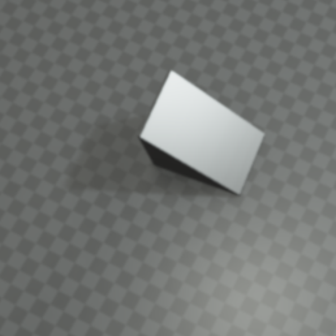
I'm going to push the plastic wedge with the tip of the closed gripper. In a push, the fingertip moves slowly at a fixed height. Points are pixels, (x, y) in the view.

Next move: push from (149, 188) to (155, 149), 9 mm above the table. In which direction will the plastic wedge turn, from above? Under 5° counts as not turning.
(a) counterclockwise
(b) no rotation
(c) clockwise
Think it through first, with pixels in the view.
In the view, it goes mostly up.
The center of mass is at (194, 136). Projected to the push's height, it's at (195, 140).
The push's line passes left of the center of mass.
Pushing up, left of the center of mass, turns it clockwise.
Answer: c
